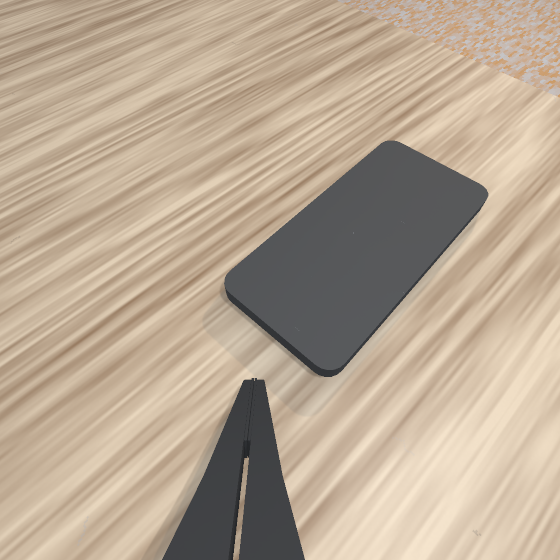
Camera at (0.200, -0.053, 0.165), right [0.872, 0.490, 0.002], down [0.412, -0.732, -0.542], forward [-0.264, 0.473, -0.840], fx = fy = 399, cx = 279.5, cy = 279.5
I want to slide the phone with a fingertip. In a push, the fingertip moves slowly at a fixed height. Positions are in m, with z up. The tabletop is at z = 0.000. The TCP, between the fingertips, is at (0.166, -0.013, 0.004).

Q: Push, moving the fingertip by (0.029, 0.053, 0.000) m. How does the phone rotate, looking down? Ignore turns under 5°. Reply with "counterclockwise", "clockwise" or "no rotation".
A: counterclockwise

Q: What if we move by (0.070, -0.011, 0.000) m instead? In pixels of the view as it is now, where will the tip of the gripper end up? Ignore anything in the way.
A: (409, 509)

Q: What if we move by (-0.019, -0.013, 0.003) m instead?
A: (195, 388)

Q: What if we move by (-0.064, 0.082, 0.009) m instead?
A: (231, 188)

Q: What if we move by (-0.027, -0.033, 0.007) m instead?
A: (145, 421)
